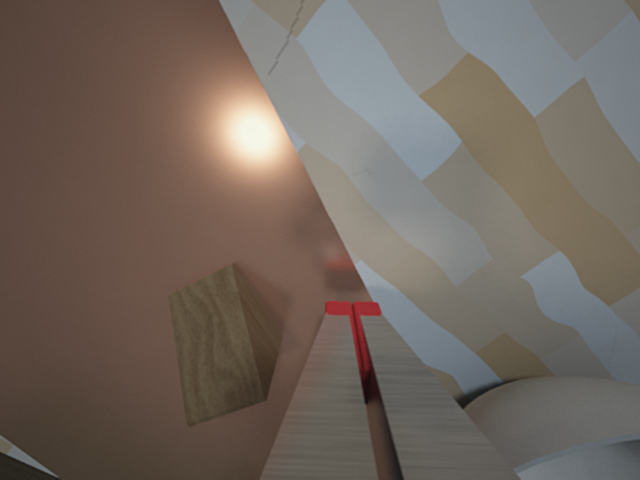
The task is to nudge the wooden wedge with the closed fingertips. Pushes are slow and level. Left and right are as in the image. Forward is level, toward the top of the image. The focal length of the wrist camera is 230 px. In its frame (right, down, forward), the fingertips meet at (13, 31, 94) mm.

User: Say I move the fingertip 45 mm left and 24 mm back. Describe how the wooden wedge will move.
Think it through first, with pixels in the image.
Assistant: The push goes from (351, 315) to (248, 358).
In the image, it goes mostly left.
The center of mass is at (226, 341). Projected to the push's height, it's at (223, 346).
The push's line passes below the center of mass.
Pushing left, below the center of mass, turns it clockwise.
Answer: It slides, and turns clockwise by about 35° (seen from above).

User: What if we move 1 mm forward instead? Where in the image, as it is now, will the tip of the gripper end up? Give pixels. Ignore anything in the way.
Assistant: (351, 313)

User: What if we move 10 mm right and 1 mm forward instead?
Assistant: (376, 313)
